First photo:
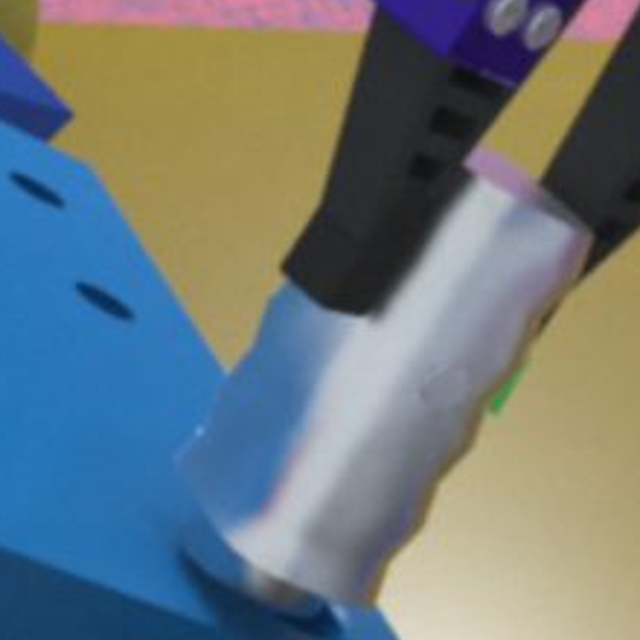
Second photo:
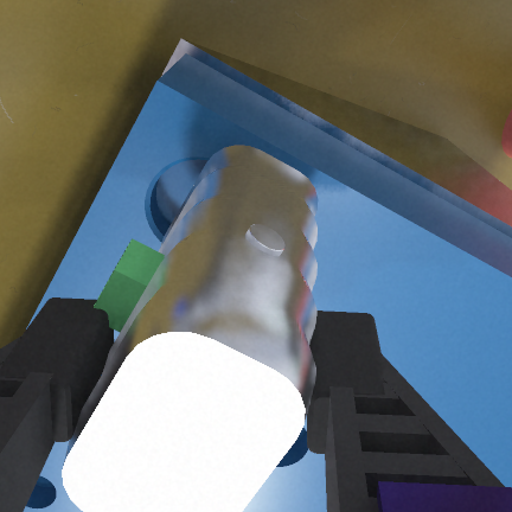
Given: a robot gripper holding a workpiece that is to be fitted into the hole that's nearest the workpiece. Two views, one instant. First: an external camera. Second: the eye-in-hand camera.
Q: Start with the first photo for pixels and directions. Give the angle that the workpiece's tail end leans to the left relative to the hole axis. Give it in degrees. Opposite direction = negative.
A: +1
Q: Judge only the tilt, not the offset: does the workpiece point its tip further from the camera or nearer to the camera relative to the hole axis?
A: nearer
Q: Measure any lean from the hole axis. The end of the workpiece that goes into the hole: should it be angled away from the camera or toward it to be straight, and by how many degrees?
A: Away from the camera, 2°
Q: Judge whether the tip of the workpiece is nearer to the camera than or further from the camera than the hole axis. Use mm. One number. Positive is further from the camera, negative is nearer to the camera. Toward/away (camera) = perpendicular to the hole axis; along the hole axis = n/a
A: -8.3
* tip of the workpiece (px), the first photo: (247, 572)
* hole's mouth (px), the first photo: (277, 587)
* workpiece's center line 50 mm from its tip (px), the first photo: (435, 264)
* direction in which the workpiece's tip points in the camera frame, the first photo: [-0.53, 0.83, 0.20]
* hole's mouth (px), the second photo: (200, 209)
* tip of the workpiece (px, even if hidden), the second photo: (241, 214)
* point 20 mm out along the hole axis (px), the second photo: (183, 251)
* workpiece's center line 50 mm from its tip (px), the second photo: (201, 366)
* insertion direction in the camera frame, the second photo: [0.01, -0.30, 0.95]
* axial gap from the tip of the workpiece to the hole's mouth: 2.2 mm
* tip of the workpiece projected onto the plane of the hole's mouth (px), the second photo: (242, 210)
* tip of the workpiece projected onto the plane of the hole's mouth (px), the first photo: (239, 585)
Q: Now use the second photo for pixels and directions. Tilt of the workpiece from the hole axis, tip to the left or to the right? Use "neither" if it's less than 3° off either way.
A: neither
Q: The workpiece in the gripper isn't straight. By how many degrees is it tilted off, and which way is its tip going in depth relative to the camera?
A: 2°, tip toward the camera
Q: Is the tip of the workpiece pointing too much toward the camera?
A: Yes
